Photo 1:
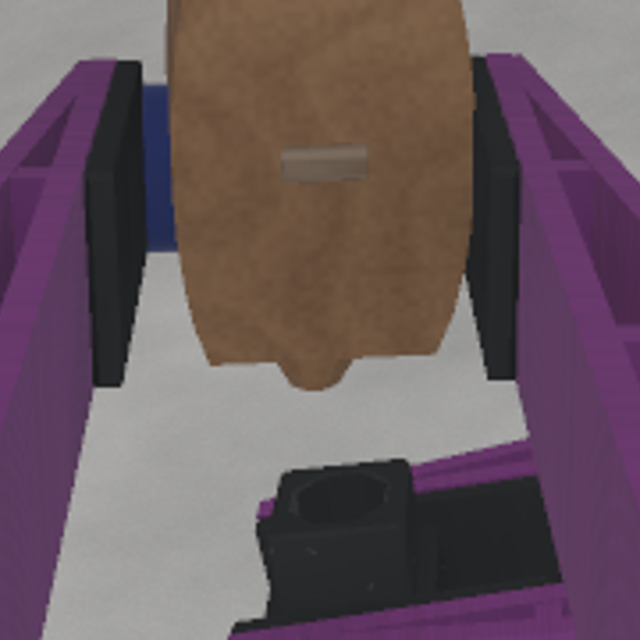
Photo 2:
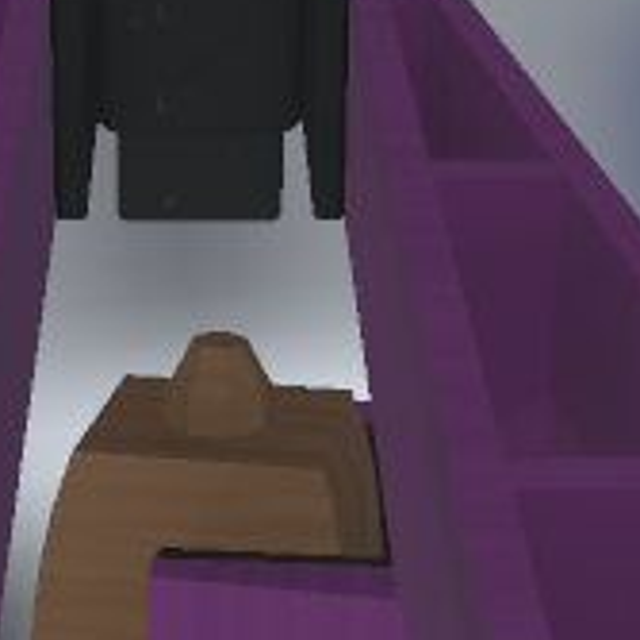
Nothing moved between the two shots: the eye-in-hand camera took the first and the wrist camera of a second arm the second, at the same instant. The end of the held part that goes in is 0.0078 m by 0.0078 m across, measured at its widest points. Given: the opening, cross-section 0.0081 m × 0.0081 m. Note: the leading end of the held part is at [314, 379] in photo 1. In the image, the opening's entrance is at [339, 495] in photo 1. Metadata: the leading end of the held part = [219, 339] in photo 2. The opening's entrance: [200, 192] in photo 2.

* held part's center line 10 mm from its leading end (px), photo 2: [217, 467]
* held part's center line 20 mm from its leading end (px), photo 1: [311, 156]
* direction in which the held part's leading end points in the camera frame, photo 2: [0.01, -0.99, -0.12]
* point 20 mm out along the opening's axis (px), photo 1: [300, 286]
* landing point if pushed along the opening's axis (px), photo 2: [219, 192]
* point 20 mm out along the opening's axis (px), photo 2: [200, 435]

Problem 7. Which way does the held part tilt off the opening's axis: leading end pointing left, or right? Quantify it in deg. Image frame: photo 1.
left, 9 degrees

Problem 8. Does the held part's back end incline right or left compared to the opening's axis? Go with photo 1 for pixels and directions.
right

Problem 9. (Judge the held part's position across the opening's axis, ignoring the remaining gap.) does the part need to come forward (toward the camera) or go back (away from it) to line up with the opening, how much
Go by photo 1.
back, 1.4 mm

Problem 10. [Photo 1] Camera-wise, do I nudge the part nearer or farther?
farther
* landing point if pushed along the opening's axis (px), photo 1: [337, 504]
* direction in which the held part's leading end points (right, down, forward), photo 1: [0.00, 0.95, 0.31]
